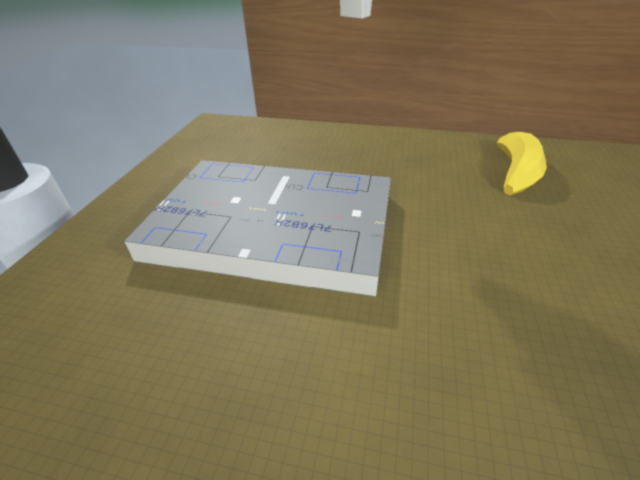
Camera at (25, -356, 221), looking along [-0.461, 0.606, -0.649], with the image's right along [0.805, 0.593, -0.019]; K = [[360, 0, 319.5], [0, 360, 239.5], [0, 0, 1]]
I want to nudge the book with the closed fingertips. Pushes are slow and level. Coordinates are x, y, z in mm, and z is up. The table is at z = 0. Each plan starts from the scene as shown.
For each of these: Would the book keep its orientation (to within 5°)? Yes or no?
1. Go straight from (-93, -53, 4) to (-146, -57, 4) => No
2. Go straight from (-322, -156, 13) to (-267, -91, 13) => No
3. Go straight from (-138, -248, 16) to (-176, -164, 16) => Yes
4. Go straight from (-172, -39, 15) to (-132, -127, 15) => No
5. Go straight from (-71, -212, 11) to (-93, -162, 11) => No
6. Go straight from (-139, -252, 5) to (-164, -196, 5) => Yes
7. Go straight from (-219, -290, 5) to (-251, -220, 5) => No
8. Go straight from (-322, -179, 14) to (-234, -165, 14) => Yes
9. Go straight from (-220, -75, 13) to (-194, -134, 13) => Yes
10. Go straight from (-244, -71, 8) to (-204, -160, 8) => No
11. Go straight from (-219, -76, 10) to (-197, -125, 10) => Yes
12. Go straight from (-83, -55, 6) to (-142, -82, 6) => No
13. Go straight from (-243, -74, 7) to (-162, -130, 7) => No
